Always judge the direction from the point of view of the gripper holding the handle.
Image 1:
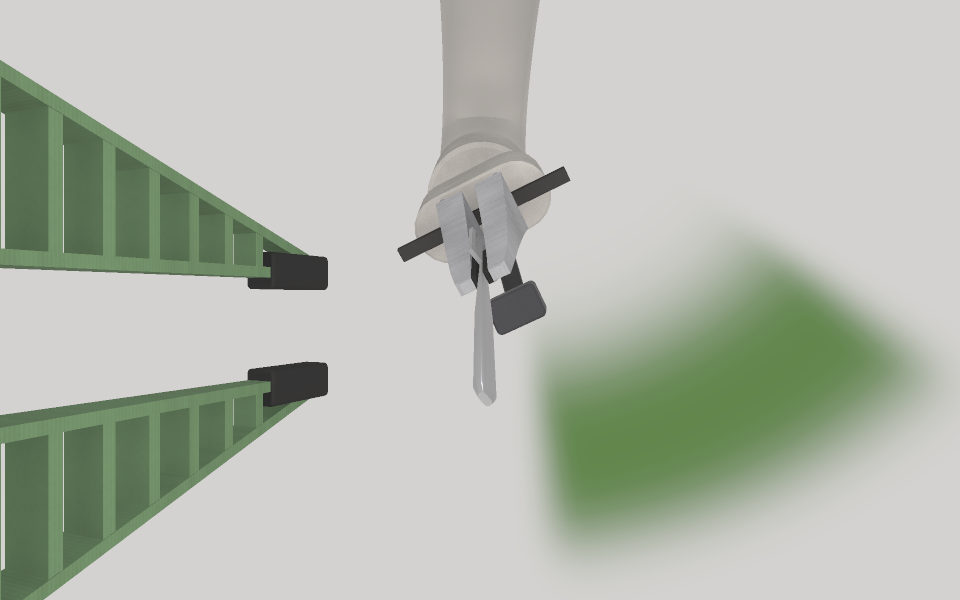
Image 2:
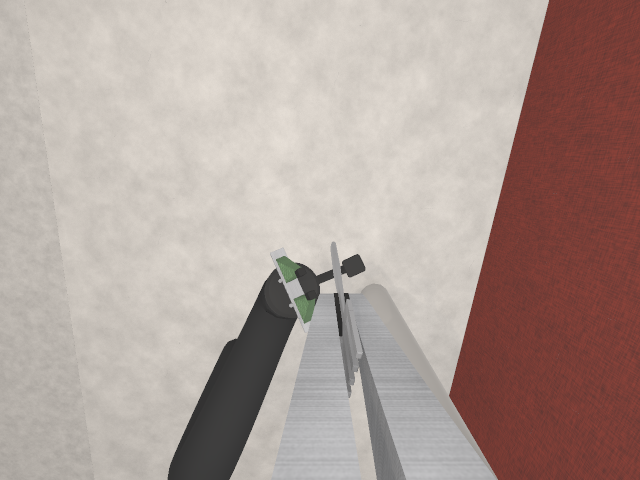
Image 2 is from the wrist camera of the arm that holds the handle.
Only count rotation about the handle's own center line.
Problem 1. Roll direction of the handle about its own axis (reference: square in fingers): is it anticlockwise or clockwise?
Clockwise
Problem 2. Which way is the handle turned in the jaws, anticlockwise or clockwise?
Clockwise
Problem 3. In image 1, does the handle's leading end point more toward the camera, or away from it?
Toward
